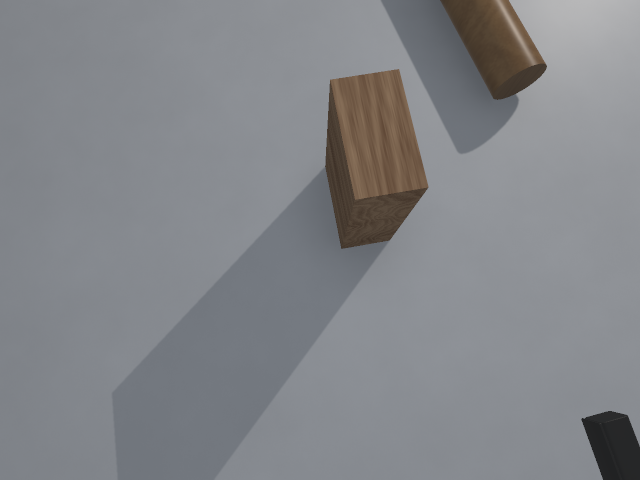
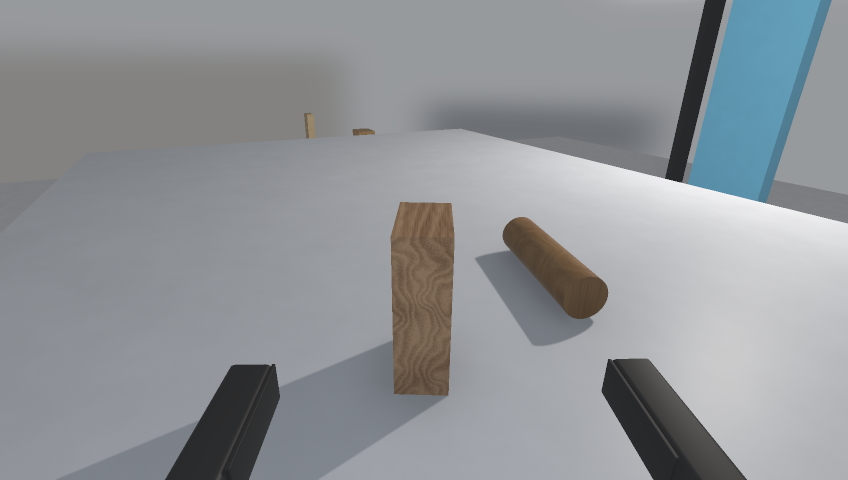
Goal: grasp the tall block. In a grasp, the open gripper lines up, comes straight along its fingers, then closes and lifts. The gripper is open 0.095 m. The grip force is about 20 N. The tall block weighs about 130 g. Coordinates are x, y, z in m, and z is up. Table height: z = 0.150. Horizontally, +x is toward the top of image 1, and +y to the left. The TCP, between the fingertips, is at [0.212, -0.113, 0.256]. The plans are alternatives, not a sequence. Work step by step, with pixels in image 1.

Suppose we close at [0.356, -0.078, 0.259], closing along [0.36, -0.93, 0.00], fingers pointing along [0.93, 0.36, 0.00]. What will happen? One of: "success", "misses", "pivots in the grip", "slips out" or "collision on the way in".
Open fingertips: [281, 150] and [470, 83]
Their height above the table: 0.109 m
Way in: clear.
The fingers overlap it by 0.039 m from their tips.
Width at the pads: 0.039 m
Once gripped, the pads press on it head-on.
Weight: about 130 g
Center of mass: [365, 174]
The pads can hold that.
Answer: success

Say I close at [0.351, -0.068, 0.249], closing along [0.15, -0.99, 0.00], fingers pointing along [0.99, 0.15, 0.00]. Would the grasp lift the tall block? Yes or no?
Open fingertips: [256, 148] and [451, 121]
Their height above the table: 0.099 m
Way in: clear.
The fingers overlap it by 0.034 m from their tips.
Width at the pads: 0.034 m
Once gripped, the pads press on it about 5° from head-on.
Weight: about 130 g
Center of mass: [365, 174]
The pads can hold that.
Answer: Yes
